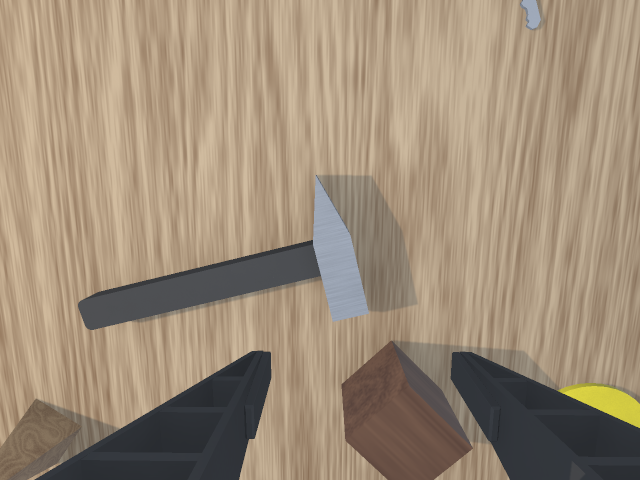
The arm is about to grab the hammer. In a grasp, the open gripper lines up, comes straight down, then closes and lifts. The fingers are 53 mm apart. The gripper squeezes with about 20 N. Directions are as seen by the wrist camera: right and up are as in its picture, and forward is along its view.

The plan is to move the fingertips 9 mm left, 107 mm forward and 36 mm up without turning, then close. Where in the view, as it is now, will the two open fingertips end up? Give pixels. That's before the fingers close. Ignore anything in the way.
(279, 240) and (369, 240)

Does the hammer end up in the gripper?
No.

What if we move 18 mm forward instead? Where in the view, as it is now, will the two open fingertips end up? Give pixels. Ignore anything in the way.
(278, 346) and (431, 347)

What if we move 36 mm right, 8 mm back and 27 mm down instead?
(396, 472) and (591, 474)
